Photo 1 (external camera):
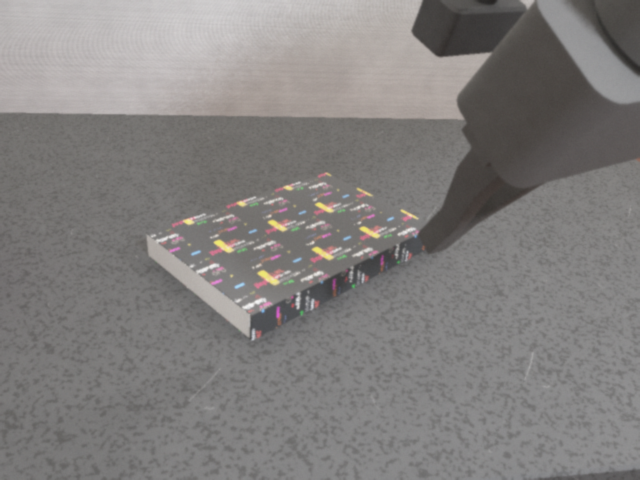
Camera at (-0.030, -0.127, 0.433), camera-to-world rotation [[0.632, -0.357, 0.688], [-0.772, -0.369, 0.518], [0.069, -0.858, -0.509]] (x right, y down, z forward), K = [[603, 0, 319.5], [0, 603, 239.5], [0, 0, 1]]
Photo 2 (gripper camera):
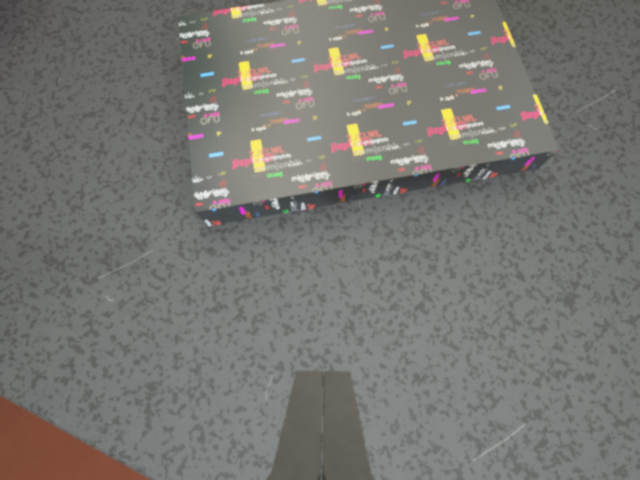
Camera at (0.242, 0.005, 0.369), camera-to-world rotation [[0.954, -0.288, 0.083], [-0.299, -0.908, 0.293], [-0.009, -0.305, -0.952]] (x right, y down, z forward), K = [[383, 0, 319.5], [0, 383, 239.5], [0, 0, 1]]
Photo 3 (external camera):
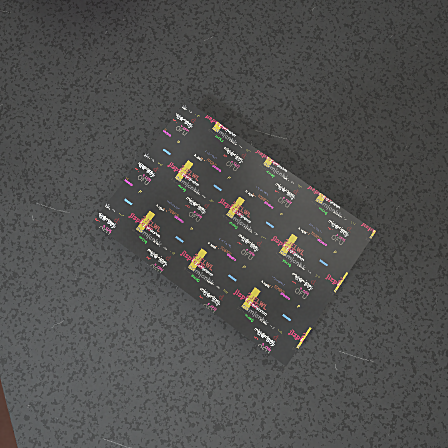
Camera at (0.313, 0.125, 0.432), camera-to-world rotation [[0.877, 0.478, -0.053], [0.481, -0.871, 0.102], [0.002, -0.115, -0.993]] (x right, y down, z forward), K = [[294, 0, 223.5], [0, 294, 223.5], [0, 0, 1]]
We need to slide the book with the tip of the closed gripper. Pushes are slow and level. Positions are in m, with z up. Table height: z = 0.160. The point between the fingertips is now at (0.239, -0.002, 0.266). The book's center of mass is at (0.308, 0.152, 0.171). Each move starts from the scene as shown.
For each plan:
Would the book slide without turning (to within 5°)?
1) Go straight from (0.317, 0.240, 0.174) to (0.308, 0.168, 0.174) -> Yes
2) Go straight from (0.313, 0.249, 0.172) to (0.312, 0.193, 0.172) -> Yes
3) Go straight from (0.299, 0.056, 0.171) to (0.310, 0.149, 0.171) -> Yes
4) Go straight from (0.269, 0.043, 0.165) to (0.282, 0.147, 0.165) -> No
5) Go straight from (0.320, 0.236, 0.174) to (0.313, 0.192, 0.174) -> Yes
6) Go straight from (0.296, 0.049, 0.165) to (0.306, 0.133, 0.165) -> Yes
